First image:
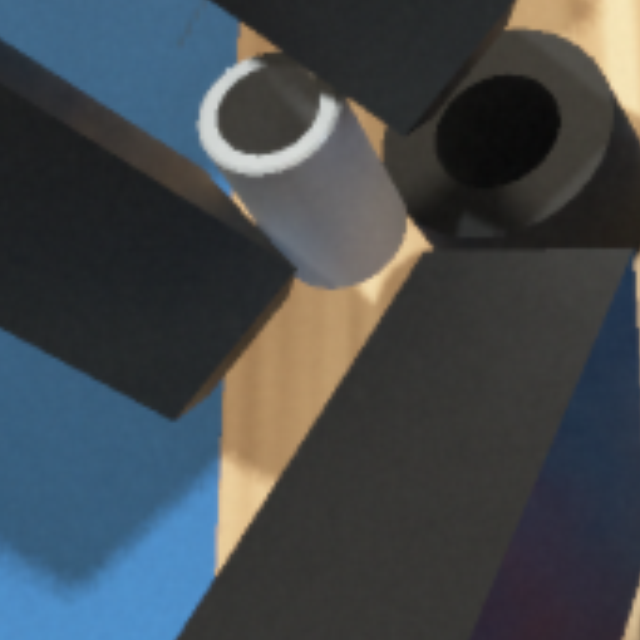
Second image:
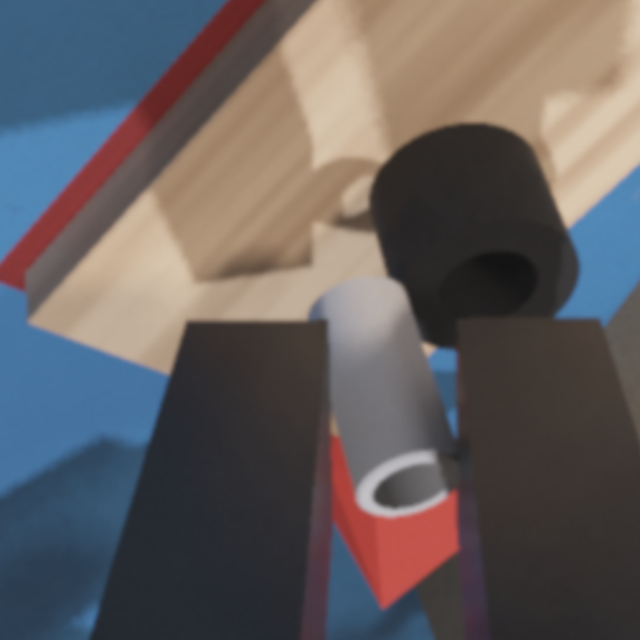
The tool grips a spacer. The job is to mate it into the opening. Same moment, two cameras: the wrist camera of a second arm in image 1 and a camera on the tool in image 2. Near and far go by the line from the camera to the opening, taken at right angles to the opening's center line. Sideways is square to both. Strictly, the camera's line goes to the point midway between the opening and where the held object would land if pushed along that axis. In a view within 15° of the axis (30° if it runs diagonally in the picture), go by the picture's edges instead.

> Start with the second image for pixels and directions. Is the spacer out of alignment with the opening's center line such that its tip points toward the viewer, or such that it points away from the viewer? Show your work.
Tip at (356, 309)
10 mm back along its center line: (388, 411)
If it were straight, that would be at (380, 406)
The difference has a component of 7.5 px away from the viewer
At about 7.97 px/mm, that's 7.5 / 7.97 = 0.9 mm
Its back end leans asin(0.9 / 10) = 5° that way, so its tip points toward the viewer
=> toward
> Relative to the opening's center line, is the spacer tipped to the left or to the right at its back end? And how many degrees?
3° right
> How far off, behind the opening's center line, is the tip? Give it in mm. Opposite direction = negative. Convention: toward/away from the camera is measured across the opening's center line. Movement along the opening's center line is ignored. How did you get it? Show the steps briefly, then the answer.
The second image: tip at (356, 309), opening at (488, 287)
The first image: tip at (343, 230), opening at (497, 130)
Let g be the gap along the axis, d the offset away from the second image's camera, and s the offset to the right in the second image
s ≈ -11.1 mm
In the second image it looks -1.8 mm out along the axis: 0.77 g + 0.64 d + 0.04 s = -1.8
In the first image it looks -0.1 mm out along the axis: 0.57 g - 0.73 d + 0.37 s = -0.1
Solving: g = 1.7 mm, d = -4.2 mm
=> -4.2
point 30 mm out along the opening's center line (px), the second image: (597, 603)
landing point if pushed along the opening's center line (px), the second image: (352, 293)
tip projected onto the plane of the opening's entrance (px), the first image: (353, 242)
